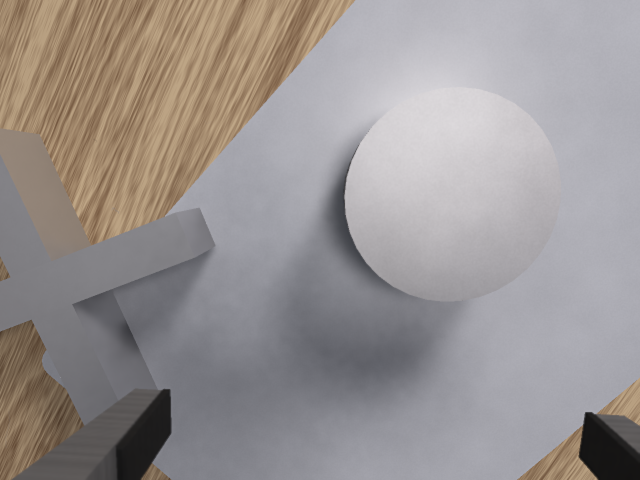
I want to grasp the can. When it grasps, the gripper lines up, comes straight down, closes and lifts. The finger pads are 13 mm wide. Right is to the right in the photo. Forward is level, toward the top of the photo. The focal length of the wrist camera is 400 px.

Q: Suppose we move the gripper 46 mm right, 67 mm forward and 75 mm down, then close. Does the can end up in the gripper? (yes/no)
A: yes
